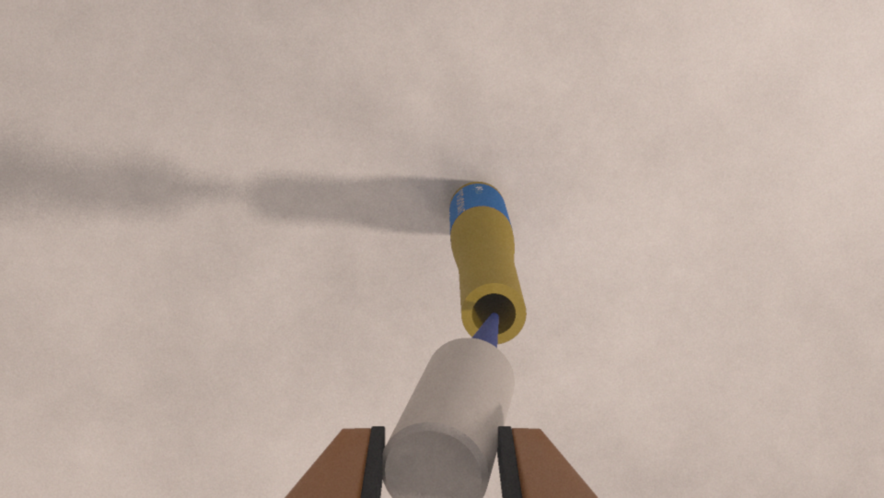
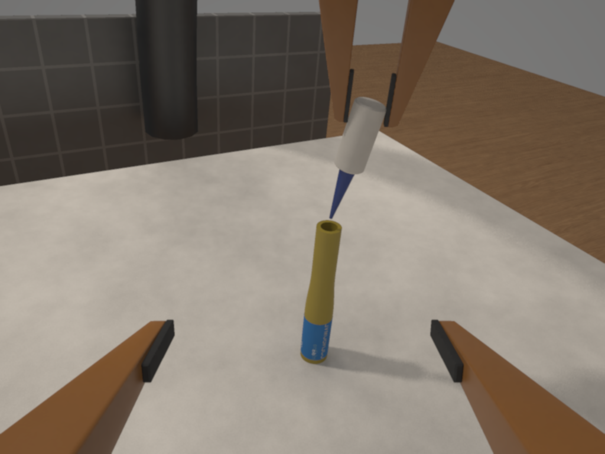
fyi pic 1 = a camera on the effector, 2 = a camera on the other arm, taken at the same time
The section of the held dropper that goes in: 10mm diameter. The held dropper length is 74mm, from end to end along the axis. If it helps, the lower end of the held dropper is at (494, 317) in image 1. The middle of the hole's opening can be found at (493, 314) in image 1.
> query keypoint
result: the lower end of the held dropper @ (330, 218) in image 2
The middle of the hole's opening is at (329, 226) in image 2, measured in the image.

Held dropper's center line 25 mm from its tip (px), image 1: (478, 358)
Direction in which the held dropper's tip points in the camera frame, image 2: [-0.26, 0.81, 0.52]
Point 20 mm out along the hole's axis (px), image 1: (498, 344)
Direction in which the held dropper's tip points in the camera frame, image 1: [0.19, -0.28, 0.94]
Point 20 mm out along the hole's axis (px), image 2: (332, 198)
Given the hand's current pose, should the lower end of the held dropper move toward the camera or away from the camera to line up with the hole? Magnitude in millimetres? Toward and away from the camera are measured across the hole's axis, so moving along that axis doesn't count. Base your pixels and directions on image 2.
1.9 mm away
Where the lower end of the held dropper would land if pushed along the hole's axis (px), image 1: (492, 306)
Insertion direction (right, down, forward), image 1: [0.00, -0.28, 0.96]
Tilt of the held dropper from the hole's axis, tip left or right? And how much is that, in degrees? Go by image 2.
10.8 degrees left
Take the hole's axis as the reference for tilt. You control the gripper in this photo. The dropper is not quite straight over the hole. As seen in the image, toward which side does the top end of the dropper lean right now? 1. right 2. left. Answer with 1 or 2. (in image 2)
1
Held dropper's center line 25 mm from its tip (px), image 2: (343, 182)
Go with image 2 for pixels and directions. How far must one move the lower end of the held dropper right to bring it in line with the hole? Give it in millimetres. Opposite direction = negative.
-0.3
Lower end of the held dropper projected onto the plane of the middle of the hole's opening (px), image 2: (329, 228)
